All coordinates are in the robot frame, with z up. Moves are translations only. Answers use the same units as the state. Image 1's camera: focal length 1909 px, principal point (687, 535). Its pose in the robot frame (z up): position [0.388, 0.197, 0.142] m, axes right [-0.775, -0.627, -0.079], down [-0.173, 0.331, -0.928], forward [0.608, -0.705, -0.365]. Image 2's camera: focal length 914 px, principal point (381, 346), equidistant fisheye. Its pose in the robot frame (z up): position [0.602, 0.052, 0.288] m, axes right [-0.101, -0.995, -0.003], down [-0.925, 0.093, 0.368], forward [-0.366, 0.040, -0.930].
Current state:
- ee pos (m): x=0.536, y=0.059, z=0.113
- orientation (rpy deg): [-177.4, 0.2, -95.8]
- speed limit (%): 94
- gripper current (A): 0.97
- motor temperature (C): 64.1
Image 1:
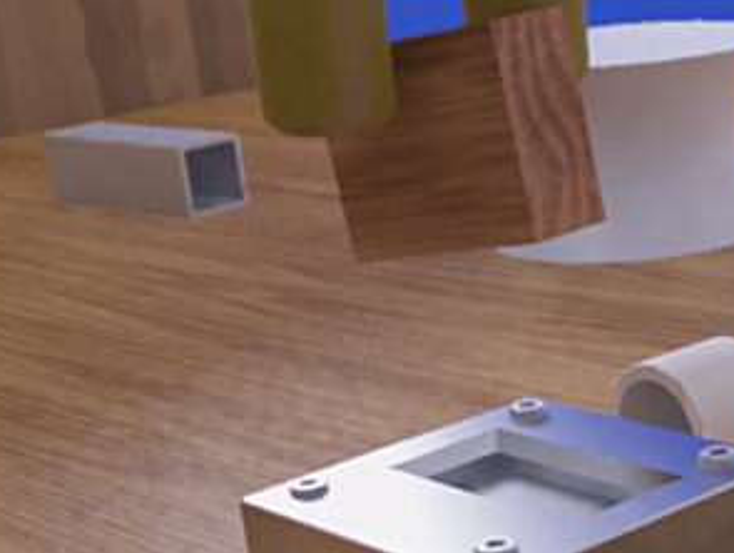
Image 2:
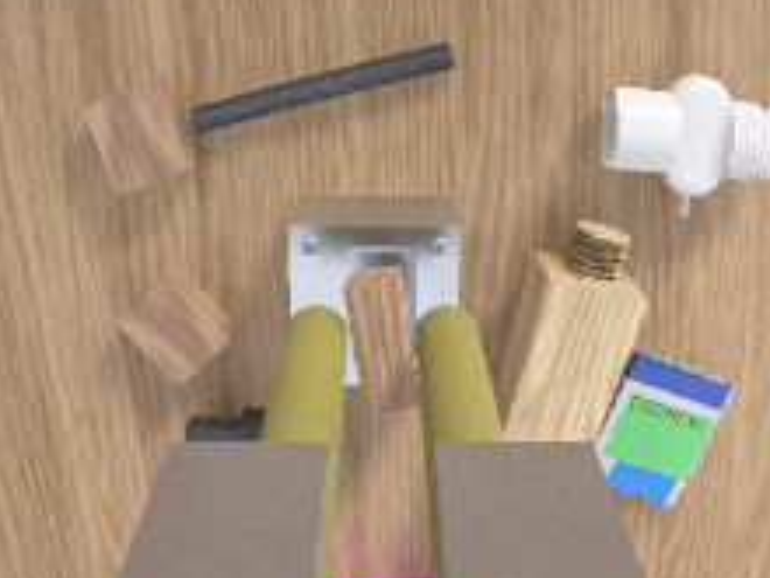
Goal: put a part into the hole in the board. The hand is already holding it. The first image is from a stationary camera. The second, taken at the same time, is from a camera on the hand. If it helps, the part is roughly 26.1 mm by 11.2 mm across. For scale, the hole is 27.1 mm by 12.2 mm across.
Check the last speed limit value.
94%
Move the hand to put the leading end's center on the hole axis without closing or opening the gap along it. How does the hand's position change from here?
x=-0.004, y=0.000, z=0.000
